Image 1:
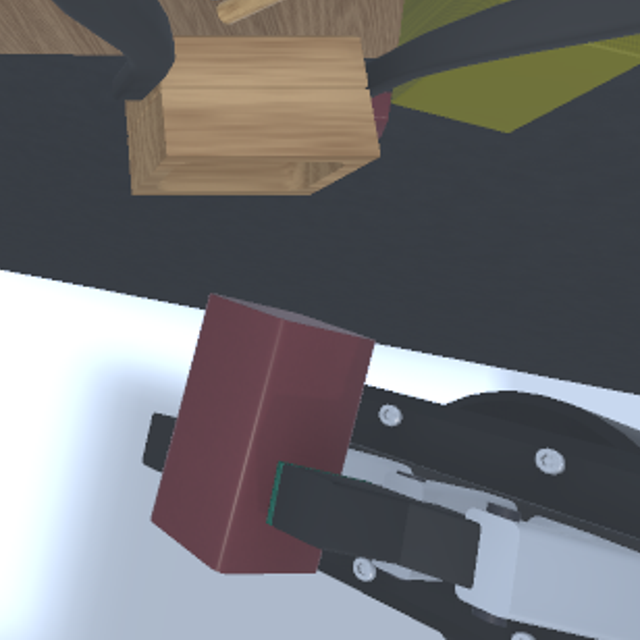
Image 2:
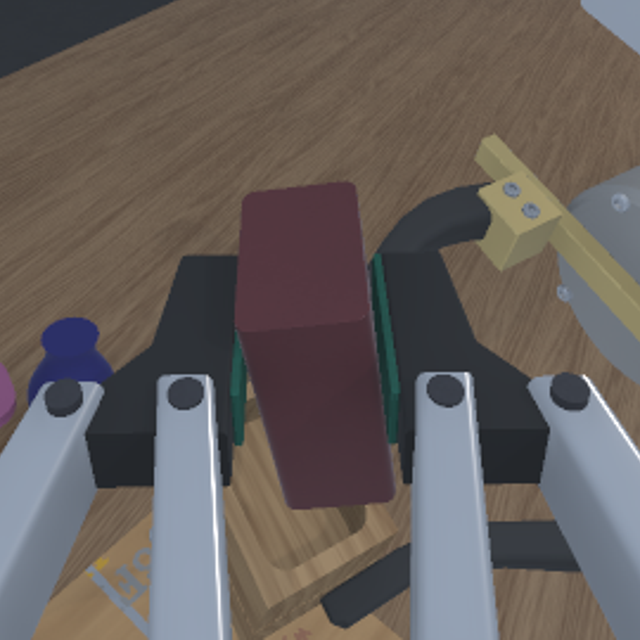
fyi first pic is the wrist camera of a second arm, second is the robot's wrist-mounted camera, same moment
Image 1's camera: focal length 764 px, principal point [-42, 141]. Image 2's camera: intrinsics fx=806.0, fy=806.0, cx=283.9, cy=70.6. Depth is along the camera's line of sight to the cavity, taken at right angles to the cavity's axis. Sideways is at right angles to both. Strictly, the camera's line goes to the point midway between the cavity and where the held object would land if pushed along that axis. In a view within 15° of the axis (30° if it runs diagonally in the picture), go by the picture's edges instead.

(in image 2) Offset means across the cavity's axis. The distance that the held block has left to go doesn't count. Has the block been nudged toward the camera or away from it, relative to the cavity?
Toward it
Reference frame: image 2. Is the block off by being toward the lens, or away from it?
Toward the lens, 2.6 mm.
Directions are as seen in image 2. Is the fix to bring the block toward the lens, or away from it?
Away from the lens, 2.6 mm.
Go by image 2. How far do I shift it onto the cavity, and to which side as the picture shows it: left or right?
4.8 mm to the left
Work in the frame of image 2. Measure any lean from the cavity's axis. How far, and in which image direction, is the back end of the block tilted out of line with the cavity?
21° to the left
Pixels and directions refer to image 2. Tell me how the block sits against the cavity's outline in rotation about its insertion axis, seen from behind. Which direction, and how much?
Clockwise, 30 degrees
